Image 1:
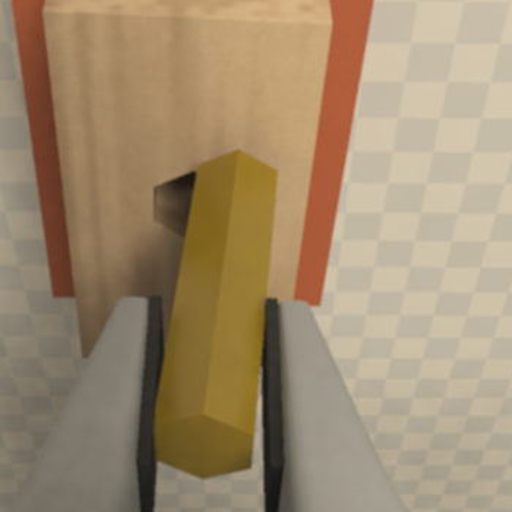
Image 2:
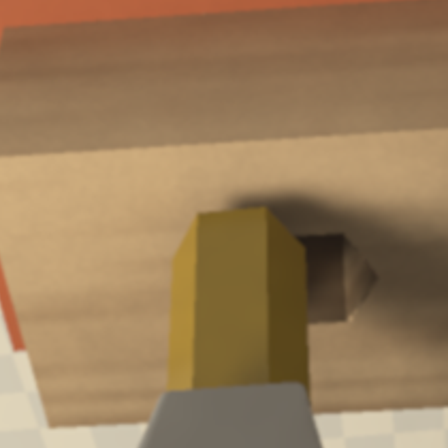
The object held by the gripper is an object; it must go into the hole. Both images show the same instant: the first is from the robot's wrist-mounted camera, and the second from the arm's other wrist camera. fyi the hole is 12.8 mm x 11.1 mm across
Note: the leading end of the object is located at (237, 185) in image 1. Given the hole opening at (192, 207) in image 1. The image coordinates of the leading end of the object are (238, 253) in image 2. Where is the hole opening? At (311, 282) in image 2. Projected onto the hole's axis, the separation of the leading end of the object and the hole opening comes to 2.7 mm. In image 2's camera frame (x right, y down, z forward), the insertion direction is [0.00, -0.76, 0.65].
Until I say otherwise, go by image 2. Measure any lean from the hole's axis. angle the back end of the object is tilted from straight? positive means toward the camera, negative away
-5°
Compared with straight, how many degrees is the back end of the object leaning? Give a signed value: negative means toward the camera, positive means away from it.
+5°
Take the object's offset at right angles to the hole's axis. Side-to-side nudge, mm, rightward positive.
6.9 mm
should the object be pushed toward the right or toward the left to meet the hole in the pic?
toward the right
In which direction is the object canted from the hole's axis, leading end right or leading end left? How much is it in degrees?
1° left
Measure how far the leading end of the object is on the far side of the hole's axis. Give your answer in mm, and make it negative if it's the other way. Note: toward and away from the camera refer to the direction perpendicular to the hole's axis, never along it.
-5.6
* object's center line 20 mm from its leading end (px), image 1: (223, 291)
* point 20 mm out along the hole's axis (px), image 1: (187, 309)
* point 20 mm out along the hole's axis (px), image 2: (315, 431)
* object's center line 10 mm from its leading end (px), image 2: (238, 333)
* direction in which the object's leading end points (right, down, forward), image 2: [-0.01, -0.81, 0.58]
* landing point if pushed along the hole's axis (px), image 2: (238, 235)
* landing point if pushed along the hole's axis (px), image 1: (237, 173)
